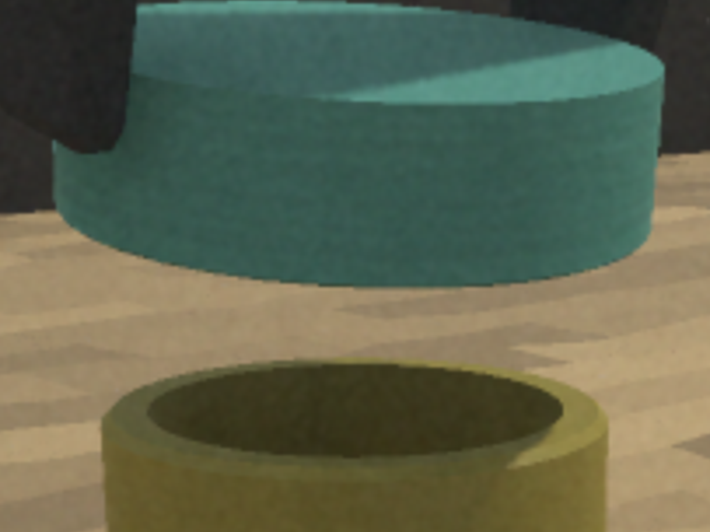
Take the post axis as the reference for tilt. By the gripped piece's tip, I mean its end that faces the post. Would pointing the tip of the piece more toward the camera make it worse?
No

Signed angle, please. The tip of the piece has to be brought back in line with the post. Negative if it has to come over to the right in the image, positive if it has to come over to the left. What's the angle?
-2.3°
